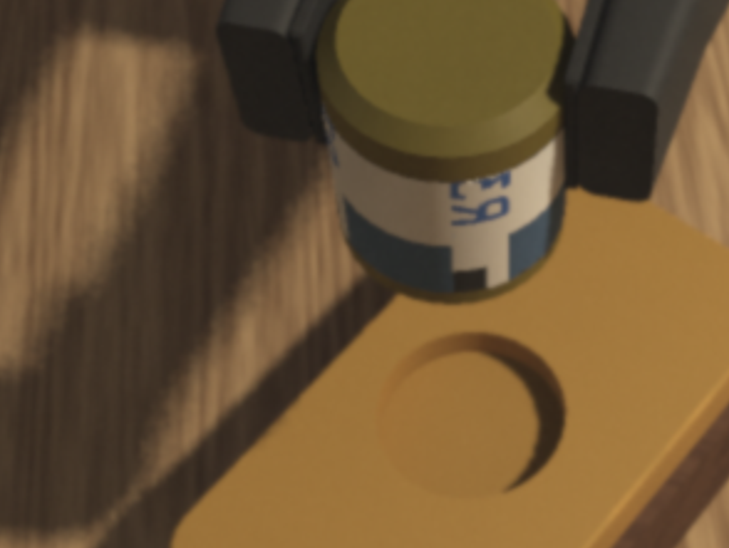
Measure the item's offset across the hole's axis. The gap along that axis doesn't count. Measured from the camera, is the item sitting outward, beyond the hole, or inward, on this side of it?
Outward
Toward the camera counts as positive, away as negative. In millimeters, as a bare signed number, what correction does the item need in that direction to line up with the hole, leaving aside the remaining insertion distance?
1
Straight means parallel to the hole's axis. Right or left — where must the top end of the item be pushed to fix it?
It must be pushed to the left.
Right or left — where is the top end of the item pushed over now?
It is pushed over to the right.
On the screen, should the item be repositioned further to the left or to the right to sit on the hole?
It should be repositioned further to the left.
